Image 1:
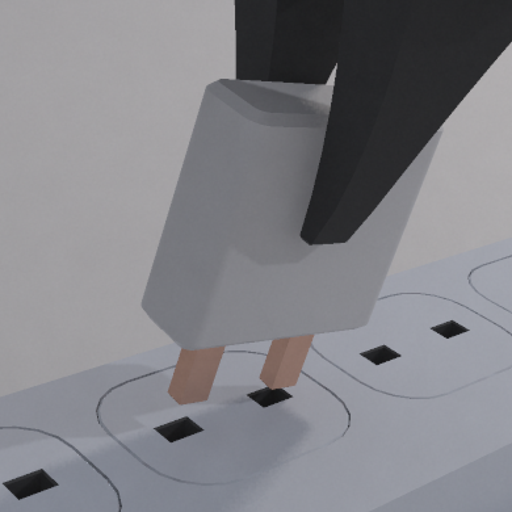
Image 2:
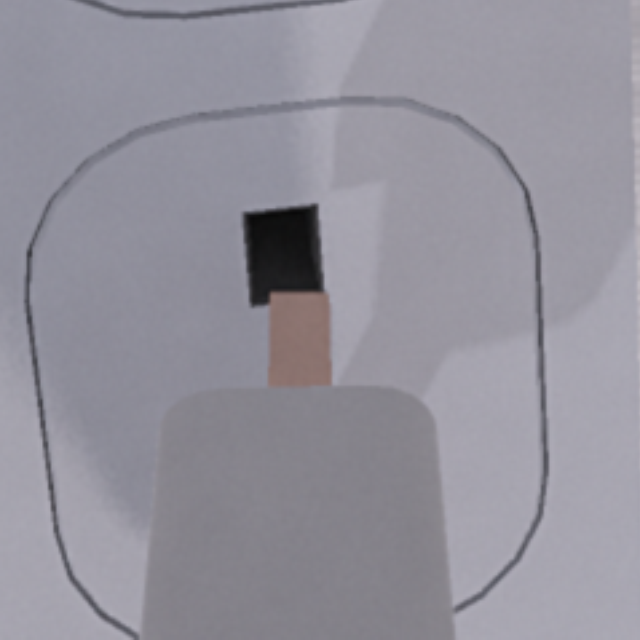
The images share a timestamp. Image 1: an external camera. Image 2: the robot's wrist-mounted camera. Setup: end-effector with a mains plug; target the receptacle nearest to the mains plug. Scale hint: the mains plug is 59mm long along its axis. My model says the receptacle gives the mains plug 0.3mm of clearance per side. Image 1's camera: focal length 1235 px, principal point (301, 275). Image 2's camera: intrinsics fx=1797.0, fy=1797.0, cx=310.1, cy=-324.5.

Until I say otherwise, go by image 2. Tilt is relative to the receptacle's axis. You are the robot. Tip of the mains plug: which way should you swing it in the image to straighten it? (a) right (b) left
b
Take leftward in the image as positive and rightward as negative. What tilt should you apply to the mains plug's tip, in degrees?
6°
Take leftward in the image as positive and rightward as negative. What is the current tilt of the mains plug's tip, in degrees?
-6°
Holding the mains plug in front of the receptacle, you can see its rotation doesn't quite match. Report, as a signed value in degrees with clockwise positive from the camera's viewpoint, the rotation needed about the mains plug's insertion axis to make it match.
-2 degrees
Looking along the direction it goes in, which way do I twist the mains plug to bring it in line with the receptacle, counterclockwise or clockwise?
Twist it 2° counterclockwise.
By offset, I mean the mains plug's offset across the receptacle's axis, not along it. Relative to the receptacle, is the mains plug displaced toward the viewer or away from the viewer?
Away from the viewer
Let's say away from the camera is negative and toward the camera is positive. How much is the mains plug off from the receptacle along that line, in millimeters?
-1 mm
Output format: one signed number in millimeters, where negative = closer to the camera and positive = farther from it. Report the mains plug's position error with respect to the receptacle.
1
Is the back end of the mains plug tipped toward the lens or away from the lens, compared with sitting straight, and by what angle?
Away from the lens, 8°
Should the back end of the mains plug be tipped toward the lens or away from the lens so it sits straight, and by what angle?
Toward the lens, 8°
